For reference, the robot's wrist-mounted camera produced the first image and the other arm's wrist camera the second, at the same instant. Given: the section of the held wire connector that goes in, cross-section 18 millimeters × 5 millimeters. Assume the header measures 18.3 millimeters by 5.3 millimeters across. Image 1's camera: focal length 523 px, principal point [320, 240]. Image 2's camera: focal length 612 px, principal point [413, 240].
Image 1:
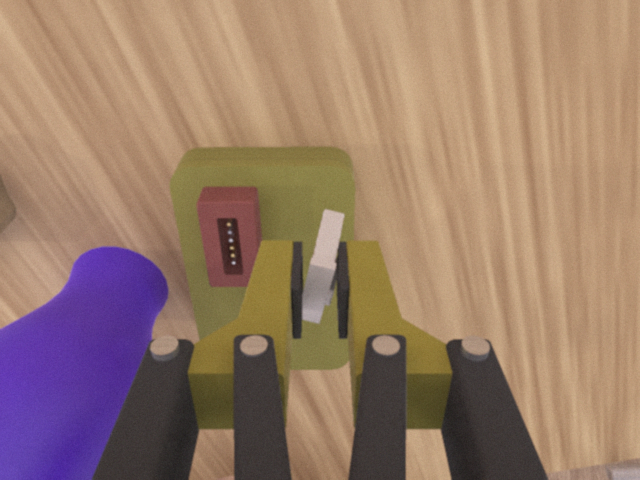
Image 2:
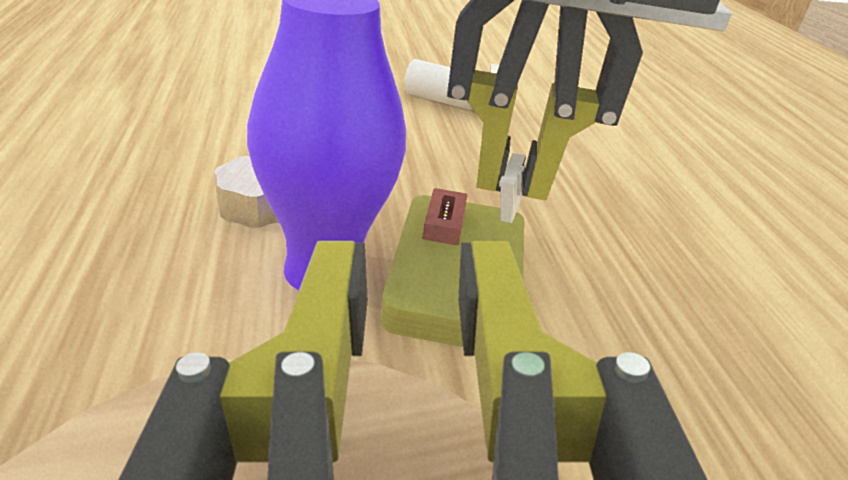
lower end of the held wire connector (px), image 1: [327, 236]
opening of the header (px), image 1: [230, 247]
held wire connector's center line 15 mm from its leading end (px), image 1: [318, 279]
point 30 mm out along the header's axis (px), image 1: [210, 328]
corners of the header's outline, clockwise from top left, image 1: [216, 218], [237, 217], [243, 274], [224, 274]
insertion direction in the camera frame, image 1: [0.01, -0.57, 0.82]
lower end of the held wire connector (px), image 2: [511, 208]
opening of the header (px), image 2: [447, 207]
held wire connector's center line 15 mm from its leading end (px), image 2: [512, 178]
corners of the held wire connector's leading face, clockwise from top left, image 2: [510, 193], [522, 195], [512, 223], [499, 221]
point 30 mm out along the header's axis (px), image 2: [457, 139]
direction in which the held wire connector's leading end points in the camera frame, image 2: [0.07, 0.73, 0.67]
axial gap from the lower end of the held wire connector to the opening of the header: 1.9 mm
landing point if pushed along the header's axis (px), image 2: [510, 212]
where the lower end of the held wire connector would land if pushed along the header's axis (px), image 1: [327, 232]
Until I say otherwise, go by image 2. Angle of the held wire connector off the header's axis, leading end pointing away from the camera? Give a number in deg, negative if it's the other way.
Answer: 9
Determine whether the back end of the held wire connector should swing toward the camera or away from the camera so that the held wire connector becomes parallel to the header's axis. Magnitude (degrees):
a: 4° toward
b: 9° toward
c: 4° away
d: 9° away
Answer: d
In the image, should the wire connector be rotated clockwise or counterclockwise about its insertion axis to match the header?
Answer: counterclockwise
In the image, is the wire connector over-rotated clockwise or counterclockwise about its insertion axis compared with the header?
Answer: clockwise
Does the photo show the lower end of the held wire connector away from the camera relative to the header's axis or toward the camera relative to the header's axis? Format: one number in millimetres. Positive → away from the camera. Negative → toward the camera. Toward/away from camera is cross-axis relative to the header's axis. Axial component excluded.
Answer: 5.4
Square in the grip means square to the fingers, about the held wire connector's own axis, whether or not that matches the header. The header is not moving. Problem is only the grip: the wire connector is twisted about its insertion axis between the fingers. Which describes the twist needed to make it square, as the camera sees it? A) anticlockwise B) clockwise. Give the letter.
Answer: A
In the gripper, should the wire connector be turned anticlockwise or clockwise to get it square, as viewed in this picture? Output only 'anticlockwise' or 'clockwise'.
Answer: anticlockwise
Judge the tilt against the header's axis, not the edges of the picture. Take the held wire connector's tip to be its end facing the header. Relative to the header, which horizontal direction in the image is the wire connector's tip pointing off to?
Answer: Right
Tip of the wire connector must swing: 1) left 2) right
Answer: 1
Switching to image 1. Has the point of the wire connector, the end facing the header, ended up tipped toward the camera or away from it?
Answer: Toward the camera
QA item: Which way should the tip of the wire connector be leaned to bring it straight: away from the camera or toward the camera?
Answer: The tip should be leaned 10° away from the camera.
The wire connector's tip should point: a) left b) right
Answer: a
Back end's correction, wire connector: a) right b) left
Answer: a
